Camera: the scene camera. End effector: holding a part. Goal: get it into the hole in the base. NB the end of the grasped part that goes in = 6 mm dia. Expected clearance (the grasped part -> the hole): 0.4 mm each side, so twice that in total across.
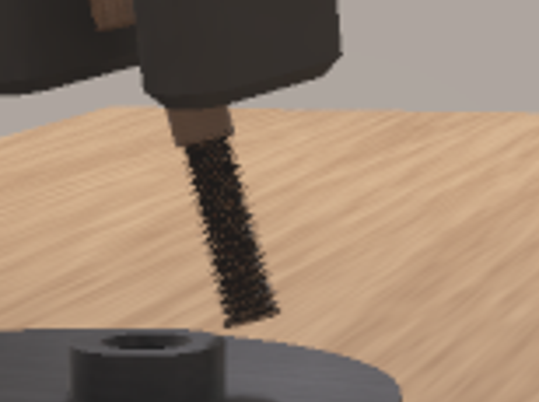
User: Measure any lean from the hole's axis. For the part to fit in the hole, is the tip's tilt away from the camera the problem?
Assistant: No

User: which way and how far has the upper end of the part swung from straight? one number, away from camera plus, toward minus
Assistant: +6°

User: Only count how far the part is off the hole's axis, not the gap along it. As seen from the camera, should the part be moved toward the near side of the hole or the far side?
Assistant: near

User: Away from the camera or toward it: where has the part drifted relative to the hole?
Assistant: Away from it

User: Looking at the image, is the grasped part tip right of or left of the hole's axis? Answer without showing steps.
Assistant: right

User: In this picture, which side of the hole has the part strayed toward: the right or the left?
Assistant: It has strayed toward the right.

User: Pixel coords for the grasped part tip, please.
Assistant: (252, 320)

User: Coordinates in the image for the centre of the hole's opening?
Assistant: (146, 341)

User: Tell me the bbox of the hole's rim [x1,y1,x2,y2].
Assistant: [110, 335, 182, 347]

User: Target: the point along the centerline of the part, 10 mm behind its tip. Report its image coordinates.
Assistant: (225, 218)

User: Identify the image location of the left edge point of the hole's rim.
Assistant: (110, 342)

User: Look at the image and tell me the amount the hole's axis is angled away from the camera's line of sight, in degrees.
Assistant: 80

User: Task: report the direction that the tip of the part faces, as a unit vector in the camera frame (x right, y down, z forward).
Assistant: [0.25, 0.96, 0.08]

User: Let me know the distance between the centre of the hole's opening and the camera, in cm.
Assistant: 25.7 cm

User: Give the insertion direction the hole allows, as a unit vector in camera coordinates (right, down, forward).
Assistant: [0.01, 0.98, 0.18]

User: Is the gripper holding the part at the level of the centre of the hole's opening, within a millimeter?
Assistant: yes

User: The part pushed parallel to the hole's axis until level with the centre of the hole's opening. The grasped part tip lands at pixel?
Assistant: (253, 329)
